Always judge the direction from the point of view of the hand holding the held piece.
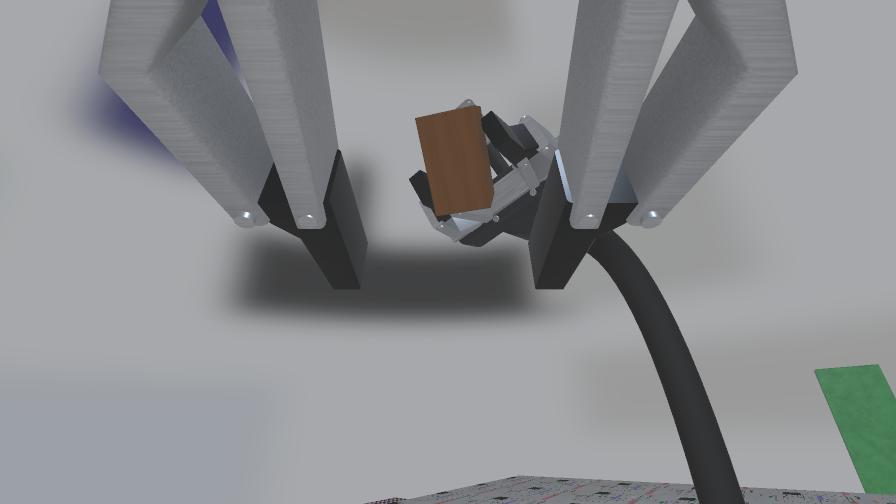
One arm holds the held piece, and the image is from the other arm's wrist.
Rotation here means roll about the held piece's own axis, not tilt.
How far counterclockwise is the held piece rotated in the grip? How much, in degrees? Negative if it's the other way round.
27
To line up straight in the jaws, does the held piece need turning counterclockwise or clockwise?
Clockwise
